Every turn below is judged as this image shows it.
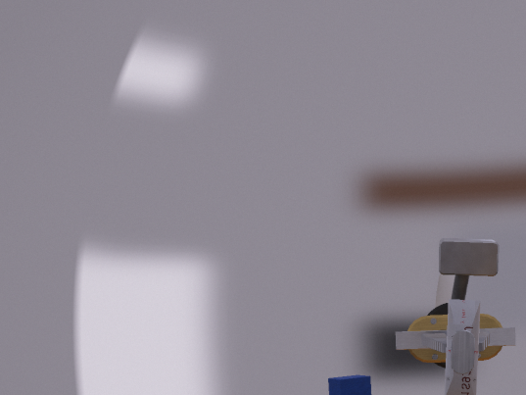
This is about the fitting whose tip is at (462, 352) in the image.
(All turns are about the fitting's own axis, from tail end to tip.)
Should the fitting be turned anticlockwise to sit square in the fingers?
yes
